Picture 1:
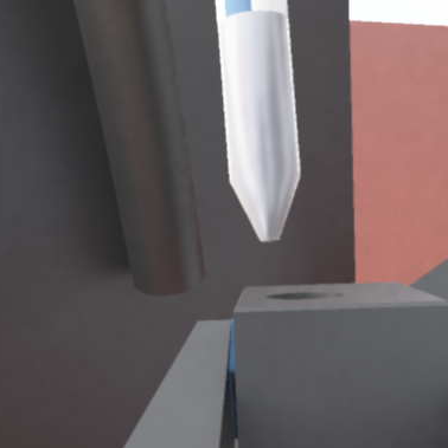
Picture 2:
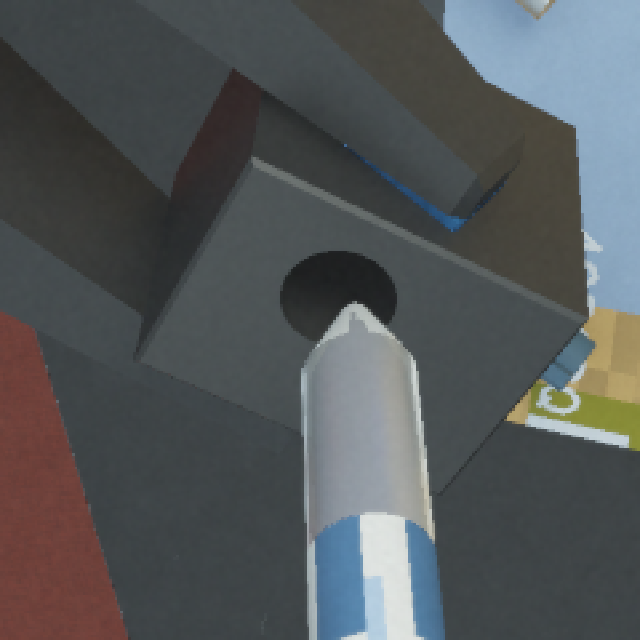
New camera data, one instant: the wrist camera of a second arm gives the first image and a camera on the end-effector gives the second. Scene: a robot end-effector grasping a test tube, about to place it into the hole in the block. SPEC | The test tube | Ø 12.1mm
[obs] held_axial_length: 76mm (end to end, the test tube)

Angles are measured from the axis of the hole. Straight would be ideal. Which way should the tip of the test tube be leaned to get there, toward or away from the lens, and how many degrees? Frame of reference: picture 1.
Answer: Away from the lens, 4.7°
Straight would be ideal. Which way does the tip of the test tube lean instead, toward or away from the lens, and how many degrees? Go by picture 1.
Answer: Toward the lens, 4.7°
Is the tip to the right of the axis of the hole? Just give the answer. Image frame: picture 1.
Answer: no
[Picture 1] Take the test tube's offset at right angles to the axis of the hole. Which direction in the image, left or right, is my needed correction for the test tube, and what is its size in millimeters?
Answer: Right, 6 mm
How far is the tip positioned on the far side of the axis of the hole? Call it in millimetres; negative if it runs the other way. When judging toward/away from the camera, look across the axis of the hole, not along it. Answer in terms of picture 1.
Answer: -1
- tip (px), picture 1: [269, 240]
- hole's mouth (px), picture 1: [305, 295]
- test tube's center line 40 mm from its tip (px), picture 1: [252, 12]
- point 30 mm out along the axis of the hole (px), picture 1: [299, 120]
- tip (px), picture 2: [354, 314]
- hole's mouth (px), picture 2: [338, 299]
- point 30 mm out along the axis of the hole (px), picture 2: [321, 473]
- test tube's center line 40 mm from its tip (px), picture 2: [372, 576]
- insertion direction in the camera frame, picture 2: [0.12, -0.73, 0.67]
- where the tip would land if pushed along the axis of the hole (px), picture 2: [359, 262]
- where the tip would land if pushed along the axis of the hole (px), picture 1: [271, 297]
